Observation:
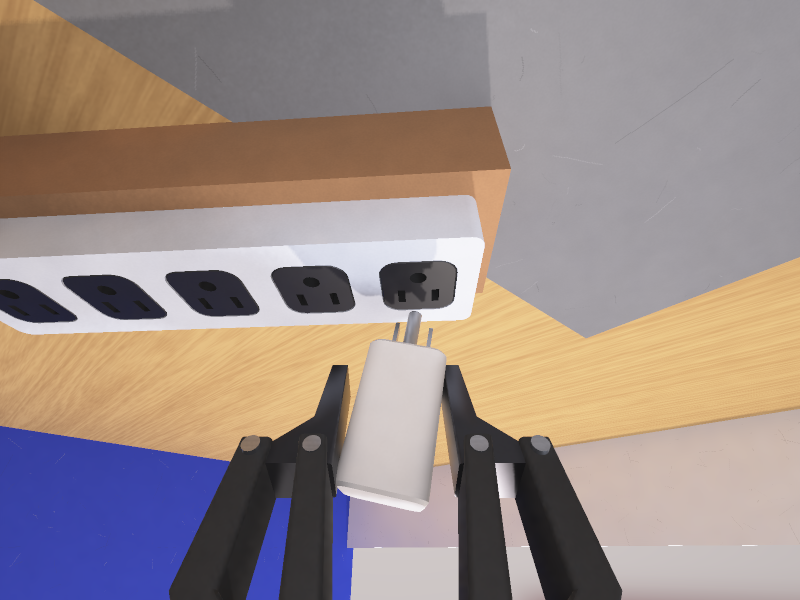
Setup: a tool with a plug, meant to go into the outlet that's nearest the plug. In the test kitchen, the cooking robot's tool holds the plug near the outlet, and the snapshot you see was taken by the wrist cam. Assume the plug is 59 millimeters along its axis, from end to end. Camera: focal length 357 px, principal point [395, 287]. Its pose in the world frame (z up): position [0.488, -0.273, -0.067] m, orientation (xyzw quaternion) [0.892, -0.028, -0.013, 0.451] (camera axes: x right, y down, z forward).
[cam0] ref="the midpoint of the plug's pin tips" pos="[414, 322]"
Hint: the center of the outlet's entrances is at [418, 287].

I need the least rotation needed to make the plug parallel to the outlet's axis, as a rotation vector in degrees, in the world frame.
[0, 11, 0]
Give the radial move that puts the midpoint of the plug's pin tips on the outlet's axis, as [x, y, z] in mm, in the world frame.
[1.8, 8.8, 0.0]
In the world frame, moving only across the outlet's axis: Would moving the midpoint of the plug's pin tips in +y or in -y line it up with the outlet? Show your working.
Move right ≈ 1.9 mm, along [1.00, 0.01, 0.00]
Move away from the camera ≈ -8.7 mm, along [0.01, -1.00, 0.00]
y: 1.9 × 0.01 + -8.7 × -1.0 = 8.7 mm
So: +y
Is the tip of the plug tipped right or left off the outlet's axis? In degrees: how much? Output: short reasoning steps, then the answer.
Tip at [414, 322]
50 mm back along its center line: [387, 466]
If it were straight, that would be at [420, 470]
The difference has a component of 33.5 px left
At about 3.41 px/mm, that's 33.5 / 3.41 = 9.8 mm
Its tail end leans asin(9.8 / 50) = 11° that way, so its tip points right
So: Right, 11°
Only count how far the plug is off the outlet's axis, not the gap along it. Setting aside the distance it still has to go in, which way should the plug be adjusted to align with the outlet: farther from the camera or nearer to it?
Nearer
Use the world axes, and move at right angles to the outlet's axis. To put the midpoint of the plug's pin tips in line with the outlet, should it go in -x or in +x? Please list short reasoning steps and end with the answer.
Move right ≈ 1.9 mm, along [1.00, 0.01, 0.00]
Move away from the camera ≈ -8.7 mm, along [0.01, -1.00, 0.00]
x: 1.9 × 1.0 + -8.7 × 0.01 = 1.8 mm
So: +x
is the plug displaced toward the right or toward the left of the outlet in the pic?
toward the left
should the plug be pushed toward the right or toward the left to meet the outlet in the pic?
toward the right
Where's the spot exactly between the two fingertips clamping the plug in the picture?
[395, 381]
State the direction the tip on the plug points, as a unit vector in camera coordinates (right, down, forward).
[0.19, -0.80, 0.57]
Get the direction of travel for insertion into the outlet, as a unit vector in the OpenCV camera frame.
[0.00, -0.81, 0.59]
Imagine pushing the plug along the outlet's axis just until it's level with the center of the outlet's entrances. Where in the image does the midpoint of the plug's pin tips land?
[414, 301]
